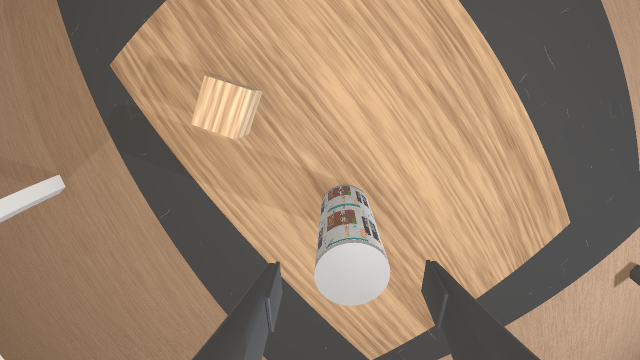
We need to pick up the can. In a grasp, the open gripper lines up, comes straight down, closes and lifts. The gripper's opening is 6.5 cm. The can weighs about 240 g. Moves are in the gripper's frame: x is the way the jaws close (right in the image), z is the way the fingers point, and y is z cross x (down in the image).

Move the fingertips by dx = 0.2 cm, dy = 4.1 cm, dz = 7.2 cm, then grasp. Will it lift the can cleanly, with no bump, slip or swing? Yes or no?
Yes

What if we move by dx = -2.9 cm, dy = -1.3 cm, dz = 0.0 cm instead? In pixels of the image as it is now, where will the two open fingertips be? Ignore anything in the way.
(216, 250) and (361, 254)

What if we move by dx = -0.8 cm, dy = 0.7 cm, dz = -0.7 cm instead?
(263, 299) and (409, 298)
